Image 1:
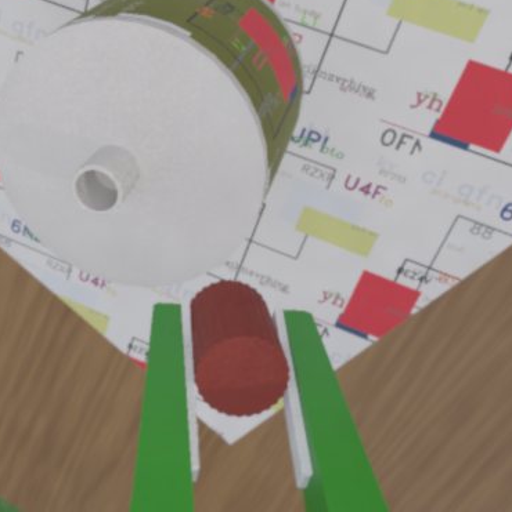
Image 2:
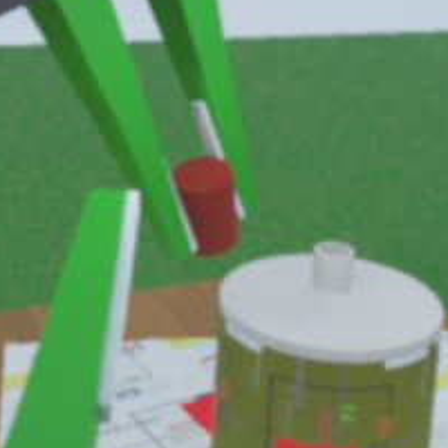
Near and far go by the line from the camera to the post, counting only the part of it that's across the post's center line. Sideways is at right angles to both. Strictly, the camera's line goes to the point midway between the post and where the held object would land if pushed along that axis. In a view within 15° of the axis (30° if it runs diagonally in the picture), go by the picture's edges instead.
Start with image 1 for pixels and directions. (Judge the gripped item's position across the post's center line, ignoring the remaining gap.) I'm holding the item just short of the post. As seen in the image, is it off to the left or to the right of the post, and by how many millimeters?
To the right, 33.7 mm

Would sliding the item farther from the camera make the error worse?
Yes

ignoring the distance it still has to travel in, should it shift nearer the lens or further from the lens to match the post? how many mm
nearer the lens, 6.3 mm

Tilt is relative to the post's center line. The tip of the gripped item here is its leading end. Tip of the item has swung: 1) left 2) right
1

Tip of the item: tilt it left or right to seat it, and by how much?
Right by 14°

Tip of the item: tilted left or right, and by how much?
Left by 14°

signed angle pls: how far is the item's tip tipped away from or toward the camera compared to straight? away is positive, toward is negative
+15°
